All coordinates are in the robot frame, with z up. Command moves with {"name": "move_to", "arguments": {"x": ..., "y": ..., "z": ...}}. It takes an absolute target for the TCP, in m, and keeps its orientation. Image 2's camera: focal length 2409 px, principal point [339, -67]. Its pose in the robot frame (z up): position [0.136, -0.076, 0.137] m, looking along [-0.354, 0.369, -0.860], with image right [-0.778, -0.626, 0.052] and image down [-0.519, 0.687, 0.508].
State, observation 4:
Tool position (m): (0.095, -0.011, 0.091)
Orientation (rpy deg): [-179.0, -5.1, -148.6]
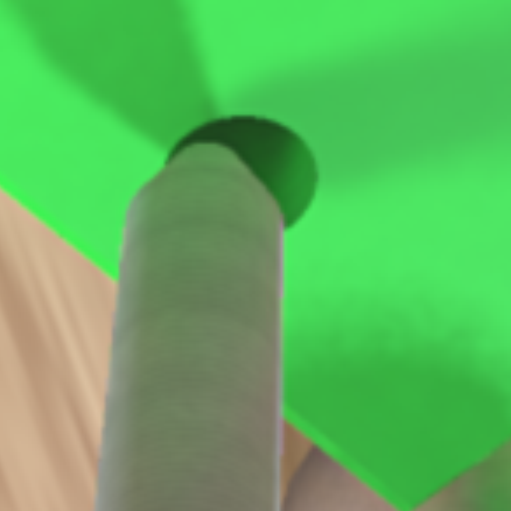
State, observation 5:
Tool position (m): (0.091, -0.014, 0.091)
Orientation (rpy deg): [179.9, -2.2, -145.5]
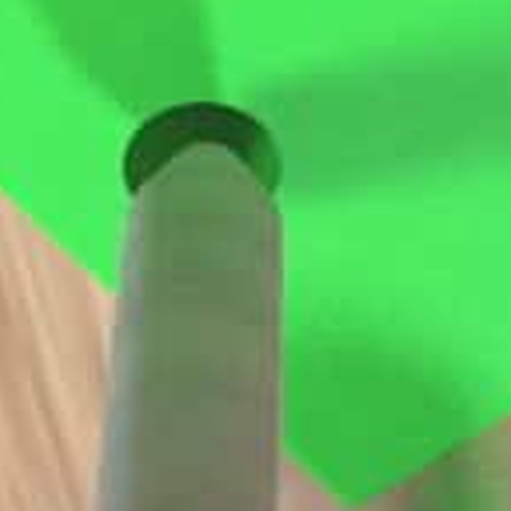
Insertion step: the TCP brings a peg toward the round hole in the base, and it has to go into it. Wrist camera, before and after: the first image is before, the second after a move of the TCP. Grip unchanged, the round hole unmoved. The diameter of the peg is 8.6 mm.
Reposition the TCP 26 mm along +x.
{"name": "move_to", "arguments": {"x": 0.117, "y": -0.014, "z": 0.091}}

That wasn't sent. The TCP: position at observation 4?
(0.095, -0.011, 0.091)

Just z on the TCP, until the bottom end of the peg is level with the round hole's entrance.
{"name": "move_to", "arguments": {"x": 0.091, "y": -0.014, "z": 0.090}}
